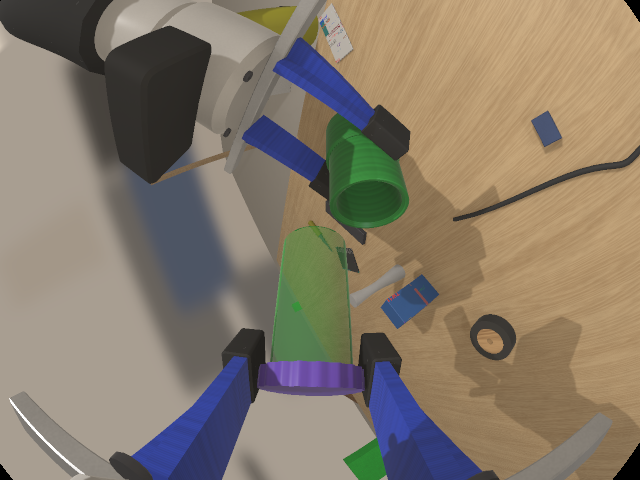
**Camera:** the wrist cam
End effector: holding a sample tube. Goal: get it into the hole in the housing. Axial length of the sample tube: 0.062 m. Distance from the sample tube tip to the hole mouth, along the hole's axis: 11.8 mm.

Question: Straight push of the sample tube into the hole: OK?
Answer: No. Tilt the sample tube's back end 11 degrees further from the camera, pivoting on its leading end. Shift the sample tube 25.0 mm to the right and 11.7 mm nearer to the camera. Then guide it straight in.
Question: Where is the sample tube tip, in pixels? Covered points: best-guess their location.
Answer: (314, 246)
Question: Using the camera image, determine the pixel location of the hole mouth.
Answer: (369, 207)
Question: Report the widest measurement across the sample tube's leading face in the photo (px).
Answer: 55 px
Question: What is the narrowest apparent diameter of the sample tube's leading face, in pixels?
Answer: 36 px
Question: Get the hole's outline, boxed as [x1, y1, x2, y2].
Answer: [336, 184, 402, 225]
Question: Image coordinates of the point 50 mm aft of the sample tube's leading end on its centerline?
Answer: (311, 358)
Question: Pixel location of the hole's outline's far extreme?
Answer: (367, 225)
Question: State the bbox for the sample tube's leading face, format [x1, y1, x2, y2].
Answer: [287, 226, 342, 262]
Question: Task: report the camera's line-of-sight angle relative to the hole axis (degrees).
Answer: 53 degrees
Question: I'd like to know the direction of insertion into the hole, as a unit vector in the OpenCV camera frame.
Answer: [0.03, -0.85, 0.53]
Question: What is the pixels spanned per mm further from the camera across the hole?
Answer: 1.4
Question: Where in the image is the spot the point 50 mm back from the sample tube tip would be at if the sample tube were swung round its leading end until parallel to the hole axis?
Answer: (310, 361)
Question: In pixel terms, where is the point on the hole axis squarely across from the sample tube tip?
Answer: (372, 230)
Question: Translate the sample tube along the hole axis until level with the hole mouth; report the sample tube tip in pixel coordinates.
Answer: (315, 224)
